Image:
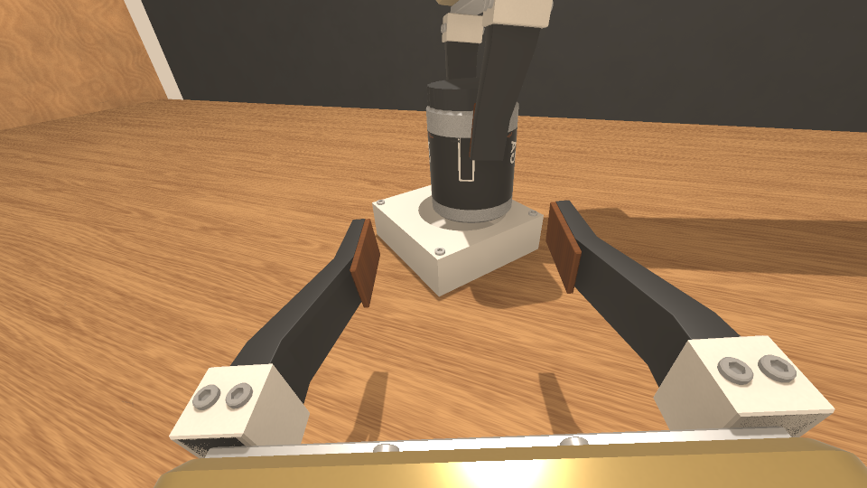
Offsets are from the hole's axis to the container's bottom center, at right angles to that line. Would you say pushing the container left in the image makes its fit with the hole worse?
No
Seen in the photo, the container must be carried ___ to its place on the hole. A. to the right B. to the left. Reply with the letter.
B
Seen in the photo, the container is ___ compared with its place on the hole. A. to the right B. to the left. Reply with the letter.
A
